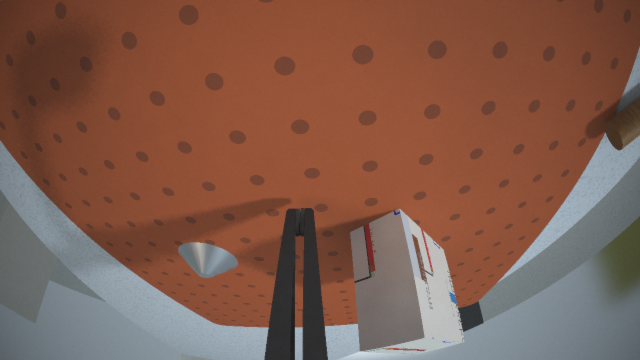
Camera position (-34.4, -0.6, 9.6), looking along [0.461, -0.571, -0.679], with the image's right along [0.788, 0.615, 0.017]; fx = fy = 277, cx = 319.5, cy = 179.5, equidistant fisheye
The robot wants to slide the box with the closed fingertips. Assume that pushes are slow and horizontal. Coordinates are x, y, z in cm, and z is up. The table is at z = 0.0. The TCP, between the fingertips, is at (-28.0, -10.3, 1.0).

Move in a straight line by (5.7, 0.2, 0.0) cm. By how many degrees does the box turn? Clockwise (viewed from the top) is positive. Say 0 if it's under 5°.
0
